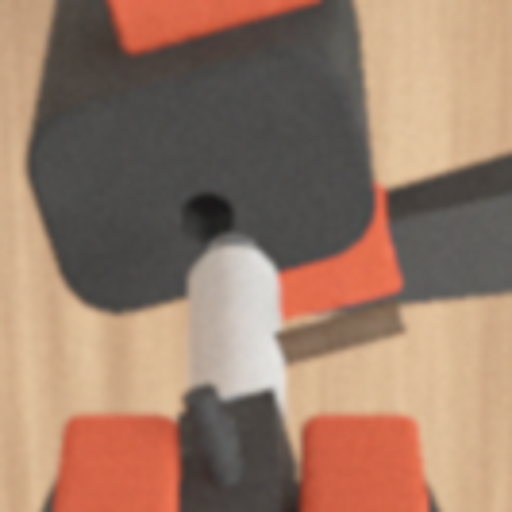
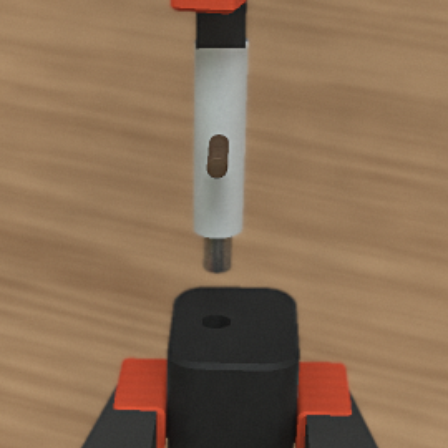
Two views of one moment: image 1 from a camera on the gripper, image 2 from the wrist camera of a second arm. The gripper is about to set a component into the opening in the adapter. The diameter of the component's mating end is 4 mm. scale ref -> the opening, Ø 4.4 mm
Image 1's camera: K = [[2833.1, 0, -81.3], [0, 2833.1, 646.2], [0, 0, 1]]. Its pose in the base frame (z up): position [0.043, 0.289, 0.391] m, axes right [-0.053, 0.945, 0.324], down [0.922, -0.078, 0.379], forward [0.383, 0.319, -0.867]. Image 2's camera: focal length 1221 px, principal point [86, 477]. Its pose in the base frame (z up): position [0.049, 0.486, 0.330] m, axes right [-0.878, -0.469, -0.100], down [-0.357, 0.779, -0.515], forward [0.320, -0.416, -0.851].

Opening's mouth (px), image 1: [207, 218]
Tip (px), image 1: [232, 257]
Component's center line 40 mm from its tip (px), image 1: [239, 502]
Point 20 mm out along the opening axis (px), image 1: [203, 323]
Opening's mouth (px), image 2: [215, 321]
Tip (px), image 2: [217, 267]
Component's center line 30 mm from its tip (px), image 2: [221, 47]
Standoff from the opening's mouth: 9.3 mm
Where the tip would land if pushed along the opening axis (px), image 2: [215, 328]
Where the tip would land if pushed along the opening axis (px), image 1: [232, 210]

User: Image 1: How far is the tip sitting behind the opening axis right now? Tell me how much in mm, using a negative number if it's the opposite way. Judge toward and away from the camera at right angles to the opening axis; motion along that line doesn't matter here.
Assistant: -0.7

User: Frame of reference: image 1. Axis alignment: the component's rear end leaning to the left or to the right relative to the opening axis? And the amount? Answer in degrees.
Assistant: Right, 1°

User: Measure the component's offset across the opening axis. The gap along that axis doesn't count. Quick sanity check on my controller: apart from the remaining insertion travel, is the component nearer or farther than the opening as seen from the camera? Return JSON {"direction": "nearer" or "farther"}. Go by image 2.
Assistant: {"direction": "nearer"}

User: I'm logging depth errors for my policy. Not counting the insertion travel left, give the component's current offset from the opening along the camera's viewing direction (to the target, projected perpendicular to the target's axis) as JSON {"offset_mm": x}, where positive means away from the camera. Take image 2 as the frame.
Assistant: {"offset_mm": -2.1}
